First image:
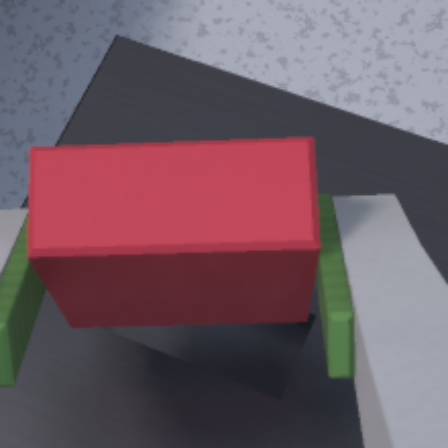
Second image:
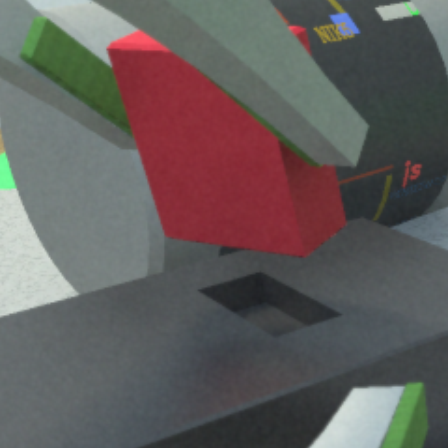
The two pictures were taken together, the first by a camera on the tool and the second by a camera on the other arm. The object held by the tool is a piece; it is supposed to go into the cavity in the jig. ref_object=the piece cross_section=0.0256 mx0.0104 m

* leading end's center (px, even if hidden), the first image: (187, 280)
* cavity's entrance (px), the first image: (194, 315)
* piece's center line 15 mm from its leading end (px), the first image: (180, 241)
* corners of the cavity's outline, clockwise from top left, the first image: (114, 238), (316, 315), (280, 400), (74, 316)
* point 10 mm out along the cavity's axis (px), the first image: (188, 282)
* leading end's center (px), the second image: (255, 233)
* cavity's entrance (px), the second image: (267, 301)
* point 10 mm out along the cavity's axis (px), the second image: (256, 238)
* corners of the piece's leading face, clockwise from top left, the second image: (172, 238), (211, 212), (341, 229), (305, 258)
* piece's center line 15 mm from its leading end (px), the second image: (230, 137)
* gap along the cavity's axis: 11 mm
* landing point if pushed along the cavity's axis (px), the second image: (266, 302)
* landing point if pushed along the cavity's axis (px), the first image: (194, 316)
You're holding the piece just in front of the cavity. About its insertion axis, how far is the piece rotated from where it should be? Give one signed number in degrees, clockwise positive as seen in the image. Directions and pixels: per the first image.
-24.6°
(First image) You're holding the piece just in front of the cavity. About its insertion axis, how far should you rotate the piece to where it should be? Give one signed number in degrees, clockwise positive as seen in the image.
+24.6°
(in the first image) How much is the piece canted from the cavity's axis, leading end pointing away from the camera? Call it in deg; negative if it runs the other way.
+8.4
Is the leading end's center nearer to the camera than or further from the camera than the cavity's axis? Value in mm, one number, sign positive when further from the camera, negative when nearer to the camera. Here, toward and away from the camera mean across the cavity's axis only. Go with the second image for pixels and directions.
0
